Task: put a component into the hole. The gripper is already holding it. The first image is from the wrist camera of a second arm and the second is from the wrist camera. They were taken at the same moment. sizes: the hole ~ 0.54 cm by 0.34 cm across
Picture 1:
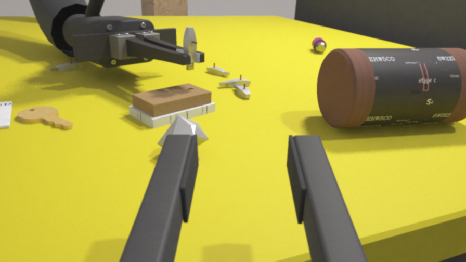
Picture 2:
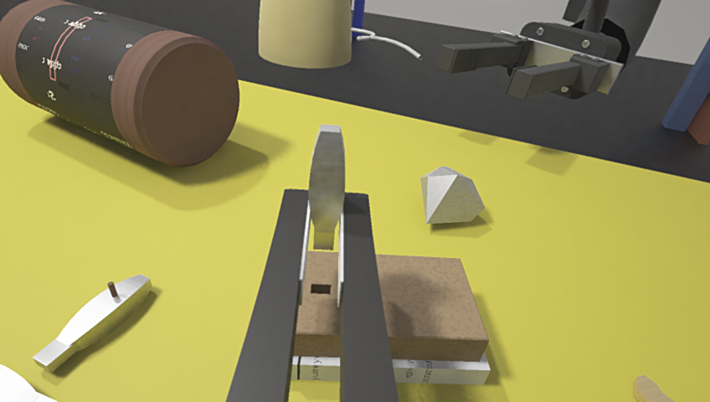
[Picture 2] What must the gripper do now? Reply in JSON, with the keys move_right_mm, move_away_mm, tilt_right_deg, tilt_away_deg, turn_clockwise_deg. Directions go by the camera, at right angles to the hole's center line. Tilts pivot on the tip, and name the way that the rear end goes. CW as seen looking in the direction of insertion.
{"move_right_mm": 0.0, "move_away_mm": -0.1, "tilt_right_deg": 0, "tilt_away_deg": 0, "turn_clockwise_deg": 0}
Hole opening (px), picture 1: (190, 88)
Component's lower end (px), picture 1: (190, 69)
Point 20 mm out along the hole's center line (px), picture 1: (189, 63)
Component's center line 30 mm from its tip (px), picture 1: (189, 30)
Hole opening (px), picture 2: (320, 288)
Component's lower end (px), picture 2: (323, 246)
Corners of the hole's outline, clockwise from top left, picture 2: (311, 283), (331, 284), (330, 293), (310, 293)
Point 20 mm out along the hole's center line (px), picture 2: (324, 232)
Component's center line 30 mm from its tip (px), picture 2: (329, 137)
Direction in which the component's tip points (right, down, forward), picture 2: [-0.09, 0.82, 0.56]
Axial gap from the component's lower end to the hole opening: 15 mm
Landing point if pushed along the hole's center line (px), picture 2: (320, 288)
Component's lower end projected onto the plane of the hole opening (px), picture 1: (190, 88)
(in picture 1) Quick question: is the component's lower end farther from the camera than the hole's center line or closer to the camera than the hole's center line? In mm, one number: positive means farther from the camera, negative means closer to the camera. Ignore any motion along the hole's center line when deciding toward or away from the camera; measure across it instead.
0
